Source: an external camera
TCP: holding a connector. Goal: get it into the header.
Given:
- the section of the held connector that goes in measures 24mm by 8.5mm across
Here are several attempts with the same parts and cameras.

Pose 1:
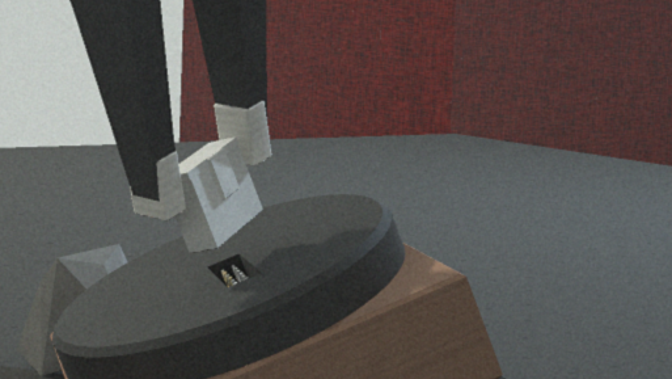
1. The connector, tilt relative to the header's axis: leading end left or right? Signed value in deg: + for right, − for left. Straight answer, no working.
0.0

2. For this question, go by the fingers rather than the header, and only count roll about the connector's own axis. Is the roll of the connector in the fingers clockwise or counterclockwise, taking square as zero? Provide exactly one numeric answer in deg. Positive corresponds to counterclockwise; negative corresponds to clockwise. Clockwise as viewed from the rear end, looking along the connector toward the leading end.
12.1

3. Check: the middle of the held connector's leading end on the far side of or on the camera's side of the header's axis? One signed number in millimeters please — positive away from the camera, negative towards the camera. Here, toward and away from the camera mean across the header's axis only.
0.1

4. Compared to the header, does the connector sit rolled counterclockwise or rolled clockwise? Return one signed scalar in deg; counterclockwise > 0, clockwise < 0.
-43.3

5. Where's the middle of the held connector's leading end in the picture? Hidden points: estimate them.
[227, 231]

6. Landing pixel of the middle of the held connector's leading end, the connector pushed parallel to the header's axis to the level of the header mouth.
[240, 266]

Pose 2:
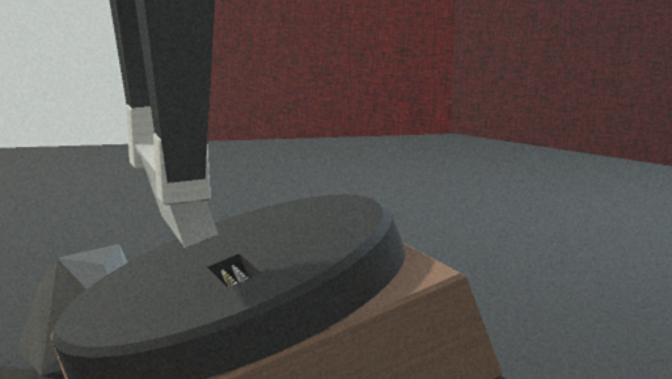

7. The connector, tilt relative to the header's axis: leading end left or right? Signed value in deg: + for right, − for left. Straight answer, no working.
-1.8

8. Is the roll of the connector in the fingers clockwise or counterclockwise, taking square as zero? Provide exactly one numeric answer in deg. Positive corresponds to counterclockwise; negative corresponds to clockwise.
0.0

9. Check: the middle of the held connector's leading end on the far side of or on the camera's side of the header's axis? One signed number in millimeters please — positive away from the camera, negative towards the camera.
-6.4

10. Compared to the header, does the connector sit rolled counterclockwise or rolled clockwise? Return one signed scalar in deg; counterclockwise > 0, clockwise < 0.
0.0

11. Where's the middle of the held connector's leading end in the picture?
[189, 225]

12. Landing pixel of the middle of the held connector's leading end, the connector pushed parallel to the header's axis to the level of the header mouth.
[212, 285]

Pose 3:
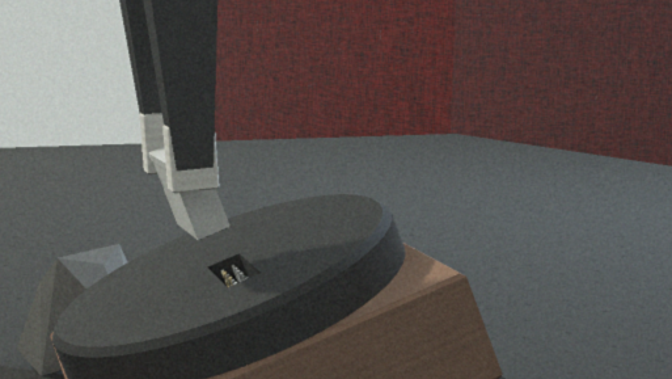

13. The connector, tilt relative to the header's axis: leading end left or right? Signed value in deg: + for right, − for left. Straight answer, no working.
0.0

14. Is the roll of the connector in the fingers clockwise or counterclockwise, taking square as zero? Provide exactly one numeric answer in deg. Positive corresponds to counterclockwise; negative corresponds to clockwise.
0.7

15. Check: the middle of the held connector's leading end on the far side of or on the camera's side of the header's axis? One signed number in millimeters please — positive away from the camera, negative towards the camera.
-0.2

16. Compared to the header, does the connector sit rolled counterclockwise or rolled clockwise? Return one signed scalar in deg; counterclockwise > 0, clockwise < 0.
1.5

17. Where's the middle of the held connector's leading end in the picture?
[203, 226]

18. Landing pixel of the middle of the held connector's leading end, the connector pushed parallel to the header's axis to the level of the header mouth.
[222, 274]

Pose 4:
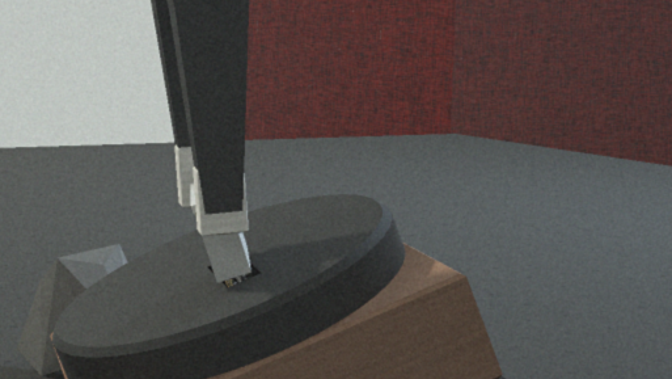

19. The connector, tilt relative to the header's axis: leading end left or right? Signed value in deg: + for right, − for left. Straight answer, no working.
-3.3

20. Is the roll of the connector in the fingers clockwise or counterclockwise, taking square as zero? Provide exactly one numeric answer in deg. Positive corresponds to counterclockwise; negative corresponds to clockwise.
-8.0

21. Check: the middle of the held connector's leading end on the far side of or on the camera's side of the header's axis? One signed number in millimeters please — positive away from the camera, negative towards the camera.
-2.3

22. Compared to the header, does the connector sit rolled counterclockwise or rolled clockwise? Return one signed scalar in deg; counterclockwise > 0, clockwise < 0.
-11.4

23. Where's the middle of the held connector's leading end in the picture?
[232, 264]

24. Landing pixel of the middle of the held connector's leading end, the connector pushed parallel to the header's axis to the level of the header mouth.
[235, 271]
